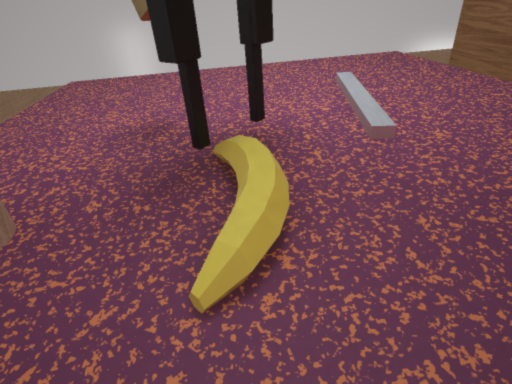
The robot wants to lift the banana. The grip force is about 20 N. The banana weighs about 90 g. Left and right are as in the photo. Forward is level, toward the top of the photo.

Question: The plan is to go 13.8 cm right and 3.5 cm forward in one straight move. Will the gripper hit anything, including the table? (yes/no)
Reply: yes
